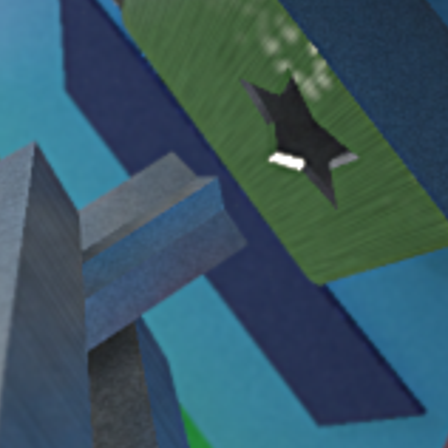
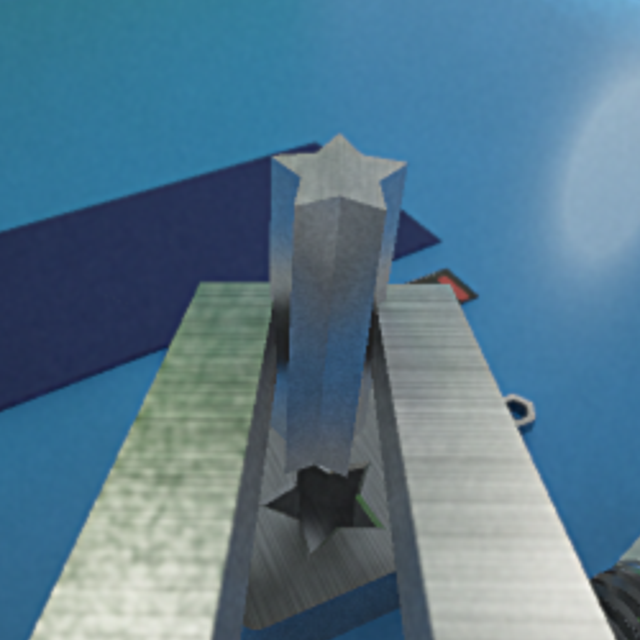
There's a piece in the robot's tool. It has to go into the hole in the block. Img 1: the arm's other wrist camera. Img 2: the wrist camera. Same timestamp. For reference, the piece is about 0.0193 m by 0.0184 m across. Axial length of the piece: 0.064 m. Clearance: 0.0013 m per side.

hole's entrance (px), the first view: (296, 135)
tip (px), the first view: (206, 204)
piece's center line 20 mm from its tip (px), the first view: (105, 270)
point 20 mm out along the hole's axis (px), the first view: (196, 201)
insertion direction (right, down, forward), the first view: [0.83, -0.55, 0.11]
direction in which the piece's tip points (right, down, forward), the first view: [0.83, -0.52, 0.18]
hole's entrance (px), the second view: (323, 497)
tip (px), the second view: (316, 439)
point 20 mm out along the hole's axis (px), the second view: (324, 438)
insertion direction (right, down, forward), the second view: [0.00, 0.78, 0.63]
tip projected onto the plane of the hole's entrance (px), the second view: (315, 493)
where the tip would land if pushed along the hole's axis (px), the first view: (297, 143)

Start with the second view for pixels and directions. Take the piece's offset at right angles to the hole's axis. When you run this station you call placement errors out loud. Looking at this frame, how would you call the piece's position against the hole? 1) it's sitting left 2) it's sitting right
1

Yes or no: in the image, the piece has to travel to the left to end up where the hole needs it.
No

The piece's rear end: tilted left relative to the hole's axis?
no

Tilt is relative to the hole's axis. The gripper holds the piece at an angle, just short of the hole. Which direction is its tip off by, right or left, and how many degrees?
Left, 2.5 degrees

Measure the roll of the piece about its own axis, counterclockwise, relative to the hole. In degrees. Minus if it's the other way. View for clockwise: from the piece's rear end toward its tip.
-25.1

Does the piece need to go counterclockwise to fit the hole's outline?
Yes

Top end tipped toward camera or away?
toward

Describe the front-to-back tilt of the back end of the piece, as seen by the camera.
Leaning toward the camera

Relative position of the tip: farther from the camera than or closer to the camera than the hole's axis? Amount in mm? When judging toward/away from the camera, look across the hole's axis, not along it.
farther, 0.9 mm
